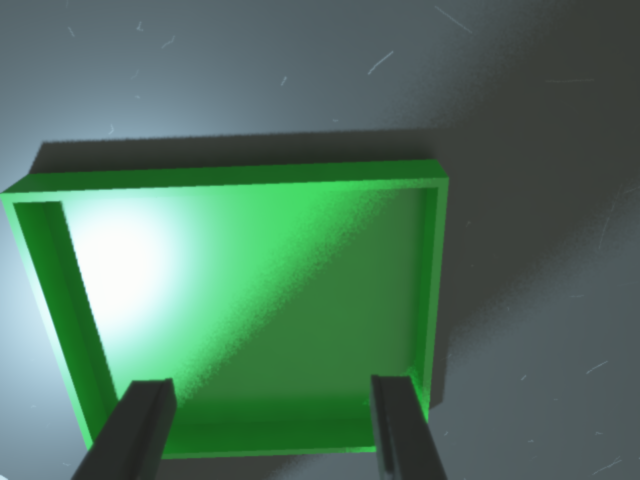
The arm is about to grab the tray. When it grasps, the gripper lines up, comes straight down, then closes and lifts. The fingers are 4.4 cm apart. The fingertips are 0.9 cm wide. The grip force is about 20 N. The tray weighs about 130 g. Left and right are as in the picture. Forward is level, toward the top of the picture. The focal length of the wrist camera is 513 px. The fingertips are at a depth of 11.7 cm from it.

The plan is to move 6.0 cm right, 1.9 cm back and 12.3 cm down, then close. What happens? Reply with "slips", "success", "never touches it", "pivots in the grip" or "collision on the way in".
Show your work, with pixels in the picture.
Open fingertips: (375, 227) and (470, 225)
Their height above the table: 1.0 cm
Way in: clear.
The fingers overlap it by 1.3 cm from their tips.
Width at the pads: 0.4 cm
Once gripped, the pads press on it head-on.
Weight: about 130 g
Center of mass: (247, 319), 10.4 cm horizontally from the middle of where it's gripped
The pads can hold that.
Answer: success

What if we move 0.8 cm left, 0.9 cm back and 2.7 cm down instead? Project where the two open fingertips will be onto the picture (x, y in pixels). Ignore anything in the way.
(174, 347) and (330, 345)

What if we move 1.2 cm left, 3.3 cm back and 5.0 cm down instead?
(187, 359) and (316, 357)

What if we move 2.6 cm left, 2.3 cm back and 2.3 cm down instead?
(113, 396) and (267, 393)
